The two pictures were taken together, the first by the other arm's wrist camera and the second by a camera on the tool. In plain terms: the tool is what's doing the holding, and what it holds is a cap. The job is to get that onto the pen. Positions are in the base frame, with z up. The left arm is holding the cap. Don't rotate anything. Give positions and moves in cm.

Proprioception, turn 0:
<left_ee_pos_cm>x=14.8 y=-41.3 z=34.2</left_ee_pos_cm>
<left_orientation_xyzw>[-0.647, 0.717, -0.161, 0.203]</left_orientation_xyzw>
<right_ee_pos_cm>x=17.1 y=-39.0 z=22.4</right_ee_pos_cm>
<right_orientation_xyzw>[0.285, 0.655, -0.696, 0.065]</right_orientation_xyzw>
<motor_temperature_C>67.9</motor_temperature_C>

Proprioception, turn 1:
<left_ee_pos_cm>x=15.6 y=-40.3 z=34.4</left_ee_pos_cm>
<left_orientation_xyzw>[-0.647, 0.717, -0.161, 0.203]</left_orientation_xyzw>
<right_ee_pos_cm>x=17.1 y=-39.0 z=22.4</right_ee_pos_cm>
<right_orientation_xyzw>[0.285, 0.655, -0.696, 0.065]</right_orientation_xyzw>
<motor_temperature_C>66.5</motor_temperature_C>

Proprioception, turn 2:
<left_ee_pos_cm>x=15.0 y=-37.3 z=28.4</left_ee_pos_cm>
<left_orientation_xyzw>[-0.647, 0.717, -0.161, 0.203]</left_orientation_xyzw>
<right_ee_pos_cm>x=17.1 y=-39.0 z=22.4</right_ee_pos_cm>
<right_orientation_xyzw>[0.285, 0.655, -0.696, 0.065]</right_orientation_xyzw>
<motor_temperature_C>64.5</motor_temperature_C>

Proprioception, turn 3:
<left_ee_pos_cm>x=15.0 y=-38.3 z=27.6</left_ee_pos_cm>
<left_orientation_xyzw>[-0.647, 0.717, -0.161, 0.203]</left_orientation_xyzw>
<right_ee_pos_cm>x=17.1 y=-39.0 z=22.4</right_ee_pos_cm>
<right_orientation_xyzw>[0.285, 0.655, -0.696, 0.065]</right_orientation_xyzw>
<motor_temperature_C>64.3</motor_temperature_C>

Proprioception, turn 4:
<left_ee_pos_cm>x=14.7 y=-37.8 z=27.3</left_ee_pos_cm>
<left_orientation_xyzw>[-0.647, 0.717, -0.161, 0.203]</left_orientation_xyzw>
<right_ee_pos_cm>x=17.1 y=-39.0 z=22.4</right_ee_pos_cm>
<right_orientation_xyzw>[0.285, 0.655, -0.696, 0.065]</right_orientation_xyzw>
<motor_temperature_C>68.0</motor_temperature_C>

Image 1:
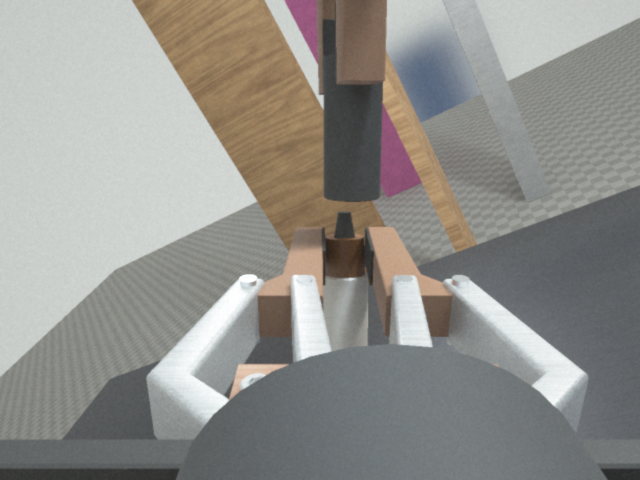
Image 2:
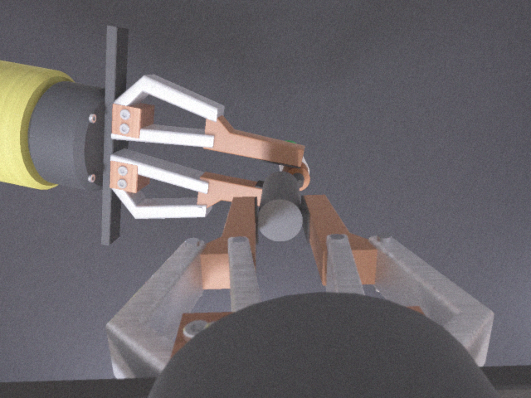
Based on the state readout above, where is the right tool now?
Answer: x=17.1 y=-39.0 z=22.4

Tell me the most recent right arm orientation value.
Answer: [0.285, 0.655, -0.696, 0.065]
